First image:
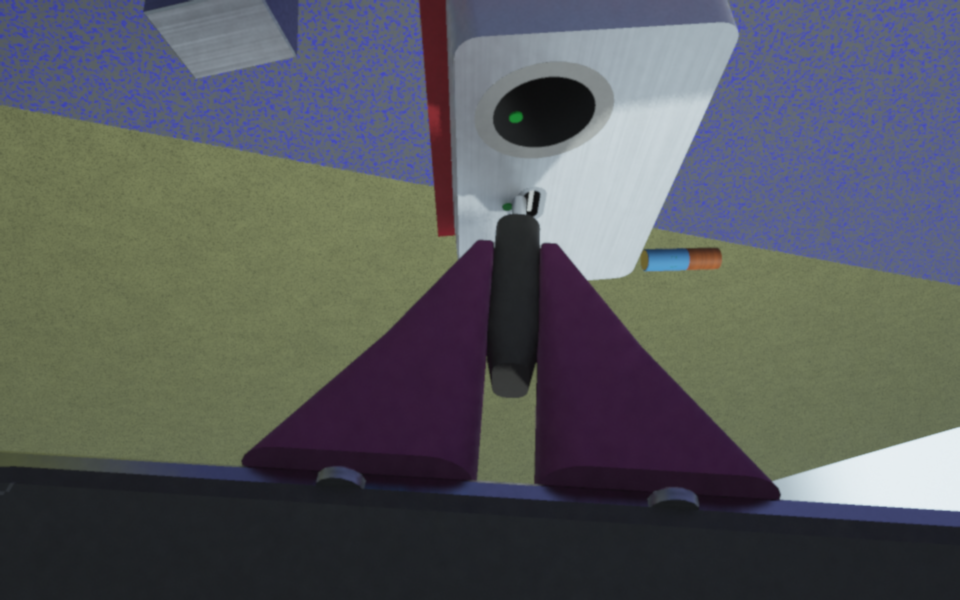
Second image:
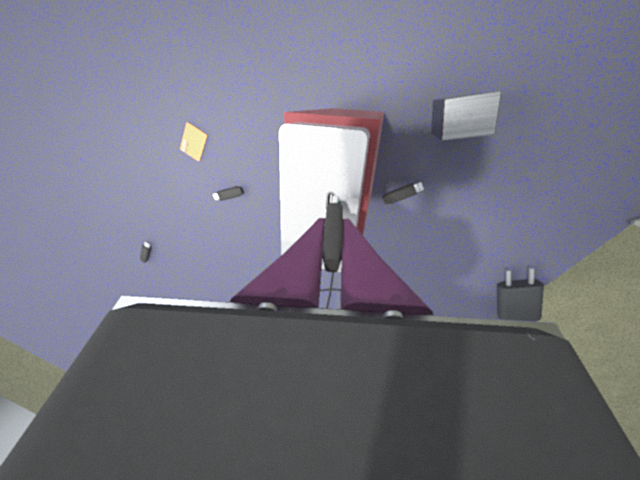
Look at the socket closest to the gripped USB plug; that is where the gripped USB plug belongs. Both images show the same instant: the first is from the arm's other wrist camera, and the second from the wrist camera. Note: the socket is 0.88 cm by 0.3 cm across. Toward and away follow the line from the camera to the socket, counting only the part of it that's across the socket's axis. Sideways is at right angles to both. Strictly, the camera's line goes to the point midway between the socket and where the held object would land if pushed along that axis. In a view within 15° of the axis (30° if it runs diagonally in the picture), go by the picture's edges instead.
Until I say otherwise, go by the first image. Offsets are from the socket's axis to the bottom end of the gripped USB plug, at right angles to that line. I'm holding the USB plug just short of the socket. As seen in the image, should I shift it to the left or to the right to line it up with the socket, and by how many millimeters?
To the right, 2.4 mm

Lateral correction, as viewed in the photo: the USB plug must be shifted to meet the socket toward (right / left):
Right

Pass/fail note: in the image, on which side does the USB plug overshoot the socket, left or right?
Left

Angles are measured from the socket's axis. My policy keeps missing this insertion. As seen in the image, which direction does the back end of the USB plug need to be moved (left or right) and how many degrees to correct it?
Right, 7 degrees

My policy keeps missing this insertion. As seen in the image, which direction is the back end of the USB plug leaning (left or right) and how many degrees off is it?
Left, 7 degrees

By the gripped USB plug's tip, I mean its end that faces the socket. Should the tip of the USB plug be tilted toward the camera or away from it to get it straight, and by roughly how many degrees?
Toward the camera, 19°

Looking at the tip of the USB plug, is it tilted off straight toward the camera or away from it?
Away
